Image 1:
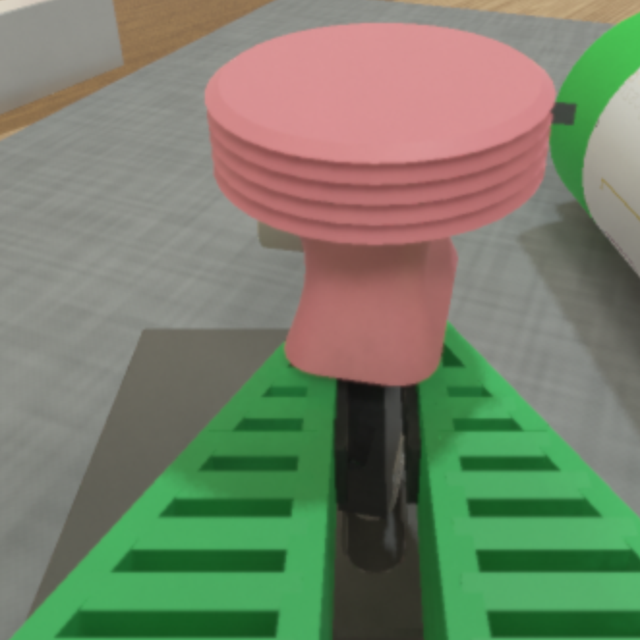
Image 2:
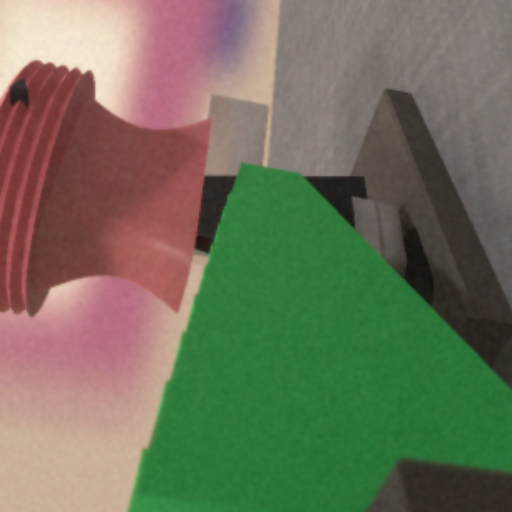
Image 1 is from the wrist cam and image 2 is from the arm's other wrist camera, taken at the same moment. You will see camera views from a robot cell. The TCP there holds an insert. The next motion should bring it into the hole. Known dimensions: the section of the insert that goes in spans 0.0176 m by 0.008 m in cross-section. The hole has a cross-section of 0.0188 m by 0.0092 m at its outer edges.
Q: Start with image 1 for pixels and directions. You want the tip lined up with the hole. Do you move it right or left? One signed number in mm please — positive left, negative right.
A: 0.3
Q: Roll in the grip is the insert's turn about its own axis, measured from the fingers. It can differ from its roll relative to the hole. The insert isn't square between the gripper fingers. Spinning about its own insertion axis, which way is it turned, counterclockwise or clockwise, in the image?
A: clockwise
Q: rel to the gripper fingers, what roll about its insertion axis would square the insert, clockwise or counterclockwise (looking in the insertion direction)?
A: counterclockwise
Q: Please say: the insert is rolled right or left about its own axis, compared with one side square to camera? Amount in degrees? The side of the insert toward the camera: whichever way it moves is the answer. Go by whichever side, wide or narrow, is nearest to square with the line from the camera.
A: 11 degrees left
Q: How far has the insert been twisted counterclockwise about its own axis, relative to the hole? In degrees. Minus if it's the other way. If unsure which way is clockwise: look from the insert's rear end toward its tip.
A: -12
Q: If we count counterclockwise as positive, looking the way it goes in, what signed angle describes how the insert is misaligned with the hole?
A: -12°
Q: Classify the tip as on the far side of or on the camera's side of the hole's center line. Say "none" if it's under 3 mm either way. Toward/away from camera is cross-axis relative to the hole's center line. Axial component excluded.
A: Far side
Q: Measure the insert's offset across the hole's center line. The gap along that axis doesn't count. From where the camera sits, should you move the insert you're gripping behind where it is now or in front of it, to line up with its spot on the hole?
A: In front
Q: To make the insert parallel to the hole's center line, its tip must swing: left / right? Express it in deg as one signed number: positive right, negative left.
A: 0
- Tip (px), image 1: (377, 476)
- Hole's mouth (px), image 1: (375, 515)
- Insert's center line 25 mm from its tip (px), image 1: (378, 362)
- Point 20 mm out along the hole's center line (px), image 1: (375, 426)
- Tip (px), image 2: (394, 244)
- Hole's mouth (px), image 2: (413, 271)
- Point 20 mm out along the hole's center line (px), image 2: (304, 252)
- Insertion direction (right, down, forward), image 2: [0.97, 0.19, 0.11]
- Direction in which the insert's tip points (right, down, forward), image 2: [0.98, 0.19, 0.11]
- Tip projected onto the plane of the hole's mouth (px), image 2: (406, 246)
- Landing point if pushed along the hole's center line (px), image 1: (377, 486)
